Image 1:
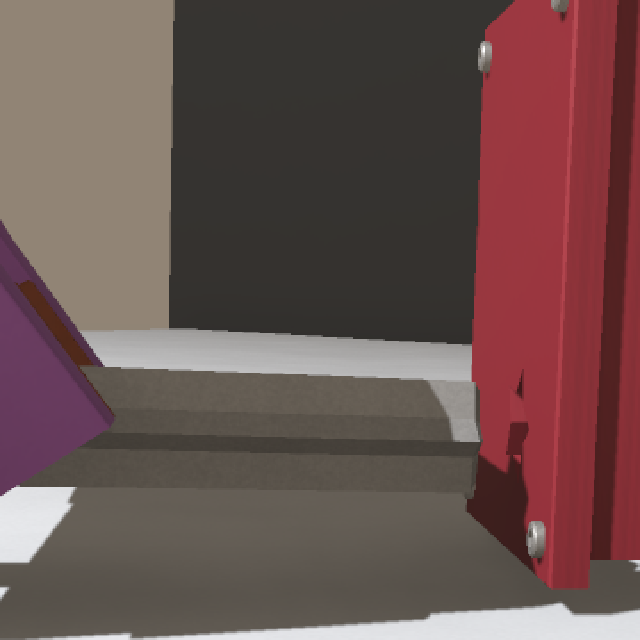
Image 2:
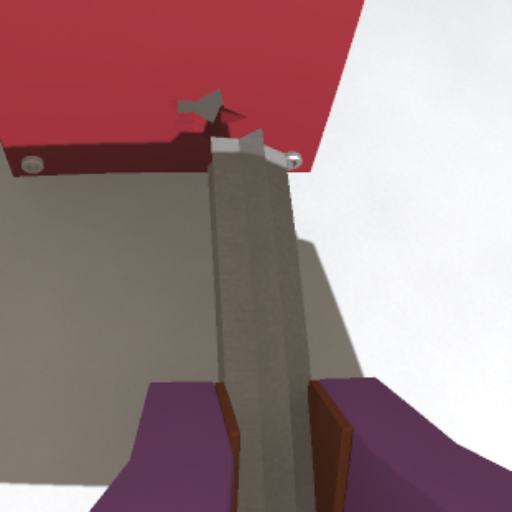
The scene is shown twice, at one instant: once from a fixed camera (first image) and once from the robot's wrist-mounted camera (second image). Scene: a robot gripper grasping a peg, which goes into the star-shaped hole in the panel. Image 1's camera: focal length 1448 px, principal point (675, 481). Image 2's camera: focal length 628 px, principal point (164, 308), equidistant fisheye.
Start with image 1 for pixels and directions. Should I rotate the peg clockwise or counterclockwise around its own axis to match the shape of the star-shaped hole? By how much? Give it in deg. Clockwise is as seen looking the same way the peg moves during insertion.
counterclockwise, 1°
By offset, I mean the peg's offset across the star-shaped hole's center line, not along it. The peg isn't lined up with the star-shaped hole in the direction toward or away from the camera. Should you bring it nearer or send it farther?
Farther
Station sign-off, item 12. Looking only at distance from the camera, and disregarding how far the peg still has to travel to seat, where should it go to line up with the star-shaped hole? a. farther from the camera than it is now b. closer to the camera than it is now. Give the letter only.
a
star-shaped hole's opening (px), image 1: (517, 424)
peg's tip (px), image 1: (475, 435)
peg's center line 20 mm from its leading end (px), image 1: (322, 431)
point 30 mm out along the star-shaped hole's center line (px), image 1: (297, 417)
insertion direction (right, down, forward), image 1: [0.95, 0.02, 0.30]
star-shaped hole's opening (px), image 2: (203, 117)
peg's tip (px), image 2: (242, 149)
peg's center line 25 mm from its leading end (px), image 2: (254, 269)
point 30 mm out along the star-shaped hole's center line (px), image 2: (211, 255)
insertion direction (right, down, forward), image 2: [-0.01, -0.92, 0.39]
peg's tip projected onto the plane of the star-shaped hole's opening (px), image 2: (239, 120)
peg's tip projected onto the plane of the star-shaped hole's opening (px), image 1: (526, 436)
